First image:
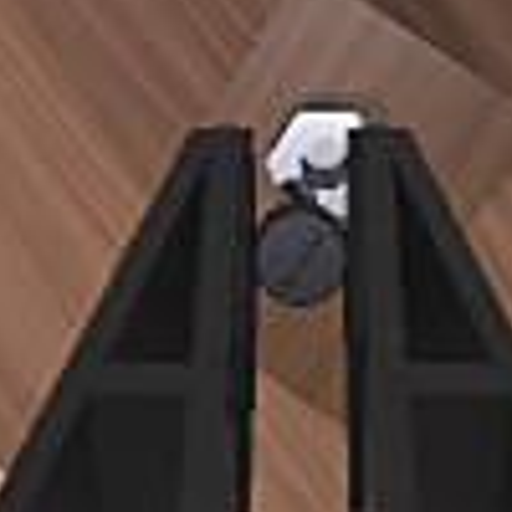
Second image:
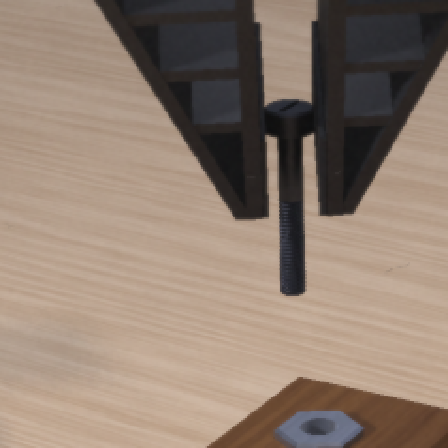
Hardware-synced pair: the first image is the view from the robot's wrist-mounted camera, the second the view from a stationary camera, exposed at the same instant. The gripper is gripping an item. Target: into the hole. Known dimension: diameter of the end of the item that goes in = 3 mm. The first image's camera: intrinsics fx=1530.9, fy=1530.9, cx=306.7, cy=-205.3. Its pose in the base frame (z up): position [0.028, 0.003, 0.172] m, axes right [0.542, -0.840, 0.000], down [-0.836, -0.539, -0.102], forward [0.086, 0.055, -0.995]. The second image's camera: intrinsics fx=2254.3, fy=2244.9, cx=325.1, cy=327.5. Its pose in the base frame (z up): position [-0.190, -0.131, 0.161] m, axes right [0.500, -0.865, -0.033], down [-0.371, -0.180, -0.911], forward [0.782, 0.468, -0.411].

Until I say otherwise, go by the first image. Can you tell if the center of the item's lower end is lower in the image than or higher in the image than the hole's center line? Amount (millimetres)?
0 mm

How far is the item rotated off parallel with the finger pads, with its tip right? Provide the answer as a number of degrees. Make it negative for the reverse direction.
-1.2
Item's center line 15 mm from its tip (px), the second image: (290, 169)
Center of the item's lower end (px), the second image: (293, 291)
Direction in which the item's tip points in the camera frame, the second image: [0.01, 0.91, 0.41]
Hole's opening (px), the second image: (319, 426)
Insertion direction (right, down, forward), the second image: [0.03, 0.91, 0.41]
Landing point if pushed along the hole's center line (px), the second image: (298, 427)
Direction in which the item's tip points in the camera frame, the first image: [-0.02, 0.10, 0.99]
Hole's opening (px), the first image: (325, 163)
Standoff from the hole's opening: 18 mm
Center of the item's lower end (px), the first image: (295, 196)
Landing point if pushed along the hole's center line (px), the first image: (297, 163)

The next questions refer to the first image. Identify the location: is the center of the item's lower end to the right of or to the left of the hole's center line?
Left

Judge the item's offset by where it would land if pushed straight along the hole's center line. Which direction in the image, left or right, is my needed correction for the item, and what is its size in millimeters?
Right, 2 mm
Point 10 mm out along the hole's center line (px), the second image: (316, 349)
